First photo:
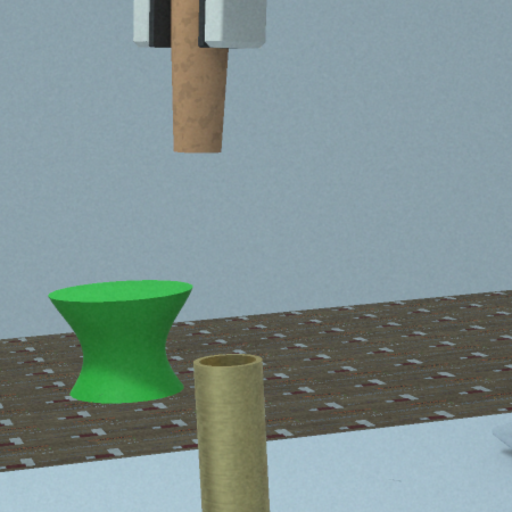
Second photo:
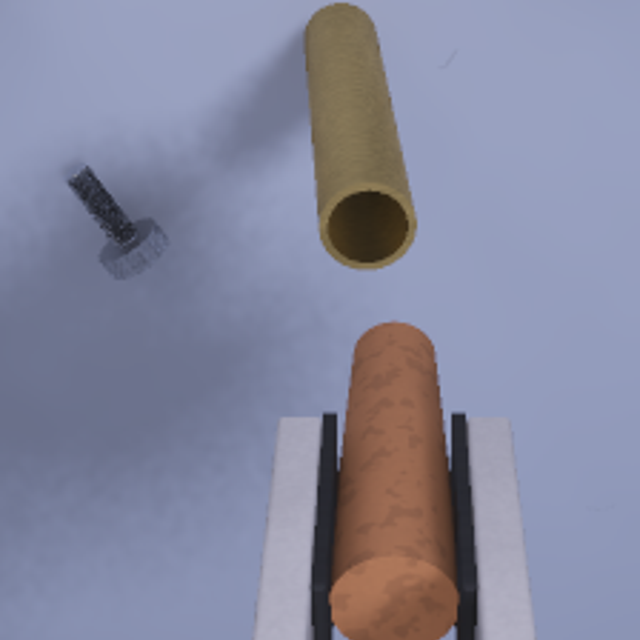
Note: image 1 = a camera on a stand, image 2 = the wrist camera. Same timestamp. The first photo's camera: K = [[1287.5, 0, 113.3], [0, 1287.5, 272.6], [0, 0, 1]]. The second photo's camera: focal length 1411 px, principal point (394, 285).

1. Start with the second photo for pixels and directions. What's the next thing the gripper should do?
Tilt the held bung's rear end 5° right, pivoting on its tip. Shift the held bung 1 mm left and 6 mm to the far side. Then guide it straight in.
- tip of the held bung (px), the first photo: (197, 151)
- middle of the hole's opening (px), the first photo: (227, 360)
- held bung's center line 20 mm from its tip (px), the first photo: (199, 54)
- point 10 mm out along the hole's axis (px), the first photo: (225, 314)
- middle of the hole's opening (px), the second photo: (368, 227)
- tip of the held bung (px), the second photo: (394, 356)
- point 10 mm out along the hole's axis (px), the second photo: (372, 258)
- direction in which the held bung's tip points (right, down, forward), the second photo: [0.00, -0.52, 0.86]
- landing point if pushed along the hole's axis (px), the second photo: (369, 192)
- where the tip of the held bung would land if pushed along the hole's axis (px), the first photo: (209, 365)
